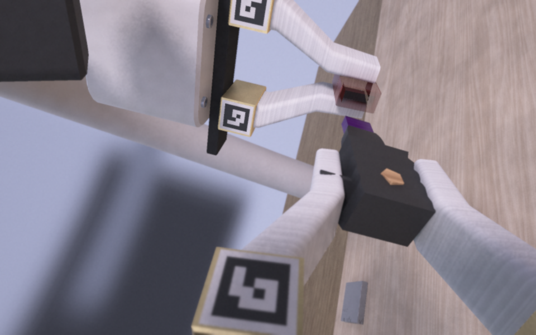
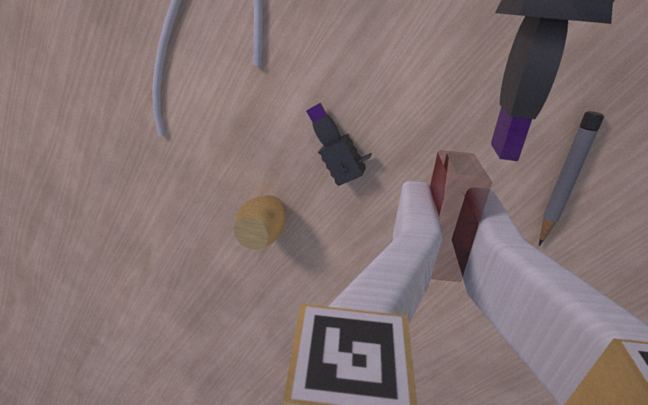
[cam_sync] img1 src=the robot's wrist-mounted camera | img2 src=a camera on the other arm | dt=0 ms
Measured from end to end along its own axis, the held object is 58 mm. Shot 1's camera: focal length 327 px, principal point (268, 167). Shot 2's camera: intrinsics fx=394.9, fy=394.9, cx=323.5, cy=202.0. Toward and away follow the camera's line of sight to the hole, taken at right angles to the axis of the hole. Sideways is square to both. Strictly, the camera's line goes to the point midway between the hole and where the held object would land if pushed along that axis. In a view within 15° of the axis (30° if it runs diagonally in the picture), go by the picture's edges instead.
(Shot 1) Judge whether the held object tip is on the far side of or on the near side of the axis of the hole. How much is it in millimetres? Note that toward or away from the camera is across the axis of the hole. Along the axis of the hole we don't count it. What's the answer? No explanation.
far side, 8.2 mm
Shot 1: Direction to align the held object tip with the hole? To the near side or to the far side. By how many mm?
near side, 8.2 mm
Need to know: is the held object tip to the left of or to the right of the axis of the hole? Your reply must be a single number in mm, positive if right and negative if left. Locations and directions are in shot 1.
-3.6
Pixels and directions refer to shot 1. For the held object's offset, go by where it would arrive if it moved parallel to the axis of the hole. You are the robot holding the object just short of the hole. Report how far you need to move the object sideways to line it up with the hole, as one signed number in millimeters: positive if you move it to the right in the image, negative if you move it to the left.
+3.6 mm
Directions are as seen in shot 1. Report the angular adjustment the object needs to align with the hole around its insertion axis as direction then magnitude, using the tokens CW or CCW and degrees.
CCW 6
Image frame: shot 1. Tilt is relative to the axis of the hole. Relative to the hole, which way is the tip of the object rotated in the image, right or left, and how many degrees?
Left, 2 degrees
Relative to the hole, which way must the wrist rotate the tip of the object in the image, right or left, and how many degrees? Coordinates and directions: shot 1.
Right, 2 degrees
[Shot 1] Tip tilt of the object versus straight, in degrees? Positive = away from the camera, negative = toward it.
-2°
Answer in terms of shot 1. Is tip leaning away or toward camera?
toward
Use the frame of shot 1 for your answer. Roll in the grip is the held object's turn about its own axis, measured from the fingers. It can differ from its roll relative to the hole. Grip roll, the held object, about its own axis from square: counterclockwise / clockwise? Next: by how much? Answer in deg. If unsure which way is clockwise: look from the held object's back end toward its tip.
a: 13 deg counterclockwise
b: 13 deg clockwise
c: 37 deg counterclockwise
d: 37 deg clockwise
b
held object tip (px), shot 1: (355, 123)
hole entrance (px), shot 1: (358, 99)
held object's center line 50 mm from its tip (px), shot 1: (381, 202)
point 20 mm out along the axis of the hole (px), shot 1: (365, 120)
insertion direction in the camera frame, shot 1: [0.11, -0.55, 0.83]
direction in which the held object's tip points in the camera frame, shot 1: [0.07, -0.57, 0.82]
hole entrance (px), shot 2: (463, 164)
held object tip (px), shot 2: (503, 152)
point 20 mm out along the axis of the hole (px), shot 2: (486, 77)
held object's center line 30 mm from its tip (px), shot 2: (547, 11)
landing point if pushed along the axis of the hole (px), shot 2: (499, 165)
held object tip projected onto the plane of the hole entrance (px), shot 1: (354, 119)
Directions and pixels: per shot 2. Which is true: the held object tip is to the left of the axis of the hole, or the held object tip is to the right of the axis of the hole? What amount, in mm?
right, 7.8 mm
